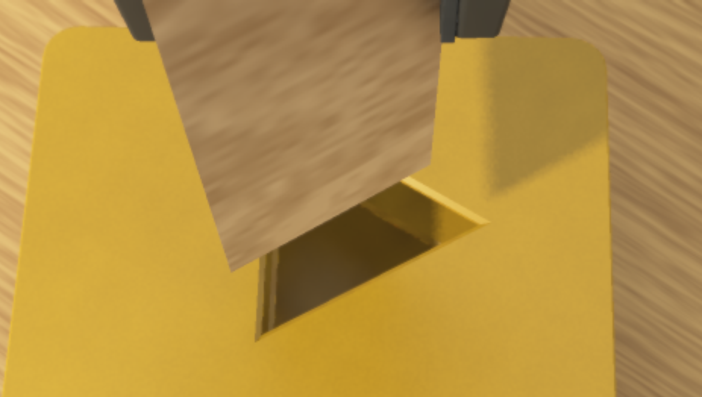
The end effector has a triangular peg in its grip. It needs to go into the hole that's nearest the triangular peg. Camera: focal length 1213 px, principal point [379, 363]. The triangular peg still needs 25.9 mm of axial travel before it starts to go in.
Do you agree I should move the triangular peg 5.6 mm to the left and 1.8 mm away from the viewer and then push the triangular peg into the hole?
No. That move goes the wrong way. Twist the triangular peg 2 degrees clockwise, as seen from its back end. Move the triangular peg 5.6 mm to the right and 1.8 mm away from the viewer. Then slide it straight in.
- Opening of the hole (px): [338, 218]
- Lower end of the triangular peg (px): [299, 167]
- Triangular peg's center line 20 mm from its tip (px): [291, 107]
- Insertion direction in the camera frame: [0.00, 0.28, 0.96]
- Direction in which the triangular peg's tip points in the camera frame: [0.00, 0.28, 0.96]
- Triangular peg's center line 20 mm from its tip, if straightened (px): [291, 107]
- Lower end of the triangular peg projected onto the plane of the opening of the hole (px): [308, 230]
